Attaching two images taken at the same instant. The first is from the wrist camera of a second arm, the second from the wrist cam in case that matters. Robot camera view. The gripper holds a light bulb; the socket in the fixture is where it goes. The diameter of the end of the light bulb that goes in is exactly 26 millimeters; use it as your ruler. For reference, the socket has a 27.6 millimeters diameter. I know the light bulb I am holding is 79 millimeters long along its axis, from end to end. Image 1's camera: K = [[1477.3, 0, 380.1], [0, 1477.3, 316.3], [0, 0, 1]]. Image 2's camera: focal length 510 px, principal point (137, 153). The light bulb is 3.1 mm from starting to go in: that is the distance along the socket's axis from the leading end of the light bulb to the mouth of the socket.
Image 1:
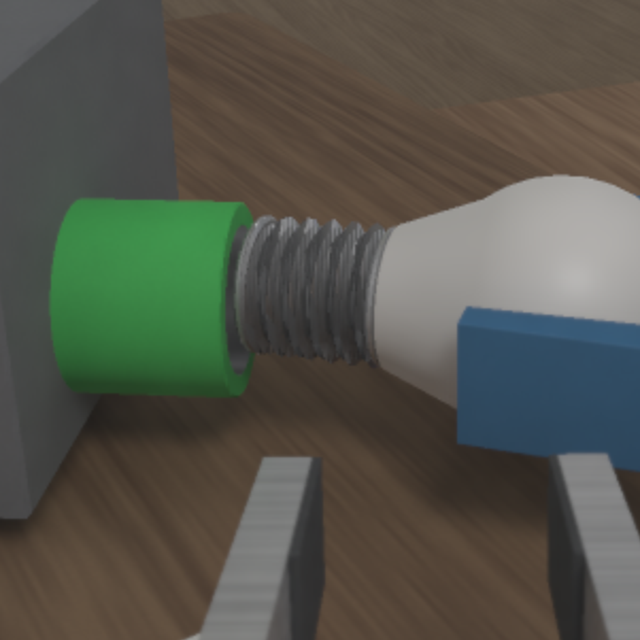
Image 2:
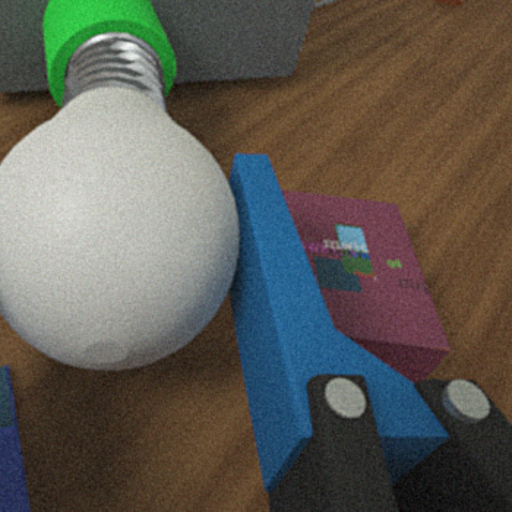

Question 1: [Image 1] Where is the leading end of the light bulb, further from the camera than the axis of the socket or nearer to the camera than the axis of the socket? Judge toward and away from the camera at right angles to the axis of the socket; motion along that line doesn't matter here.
Nearer
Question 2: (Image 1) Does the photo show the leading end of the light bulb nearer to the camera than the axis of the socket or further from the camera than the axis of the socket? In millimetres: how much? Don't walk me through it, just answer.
1 mm nearer
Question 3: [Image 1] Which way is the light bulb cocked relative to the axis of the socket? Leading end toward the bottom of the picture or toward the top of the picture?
Up
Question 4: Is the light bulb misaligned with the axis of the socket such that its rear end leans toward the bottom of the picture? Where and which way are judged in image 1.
Yes
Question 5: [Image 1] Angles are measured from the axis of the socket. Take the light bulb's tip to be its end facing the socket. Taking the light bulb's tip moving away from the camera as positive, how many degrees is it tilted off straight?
9°
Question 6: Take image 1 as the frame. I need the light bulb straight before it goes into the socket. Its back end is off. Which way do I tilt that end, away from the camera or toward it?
Away from the camera.
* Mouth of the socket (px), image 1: (241, 300)
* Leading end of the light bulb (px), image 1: (257, 283)
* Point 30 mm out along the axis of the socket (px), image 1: (404, 304)
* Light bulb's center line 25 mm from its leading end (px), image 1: (389, 297)
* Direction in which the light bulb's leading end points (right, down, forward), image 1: [-0.96, -0.10, 0.26]
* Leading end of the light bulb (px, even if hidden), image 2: (115, 73)
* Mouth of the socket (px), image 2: (113, 77)
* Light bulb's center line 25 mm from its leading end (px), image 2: (113, 131)
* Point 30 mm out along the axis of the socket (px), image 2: (132, 147)
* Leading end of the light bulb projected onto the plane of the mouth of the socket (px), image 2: (114, 66)
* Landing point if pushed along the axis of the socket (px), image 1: (240, 283)
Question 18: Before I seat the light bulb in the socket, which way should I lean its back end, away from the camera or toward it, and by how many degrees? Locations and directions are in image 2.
Away from the camera, by 3 degrees.
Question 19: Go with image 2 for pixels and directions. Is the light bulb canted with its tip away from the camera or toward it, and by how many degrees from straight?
Tip away from the camera, 3°
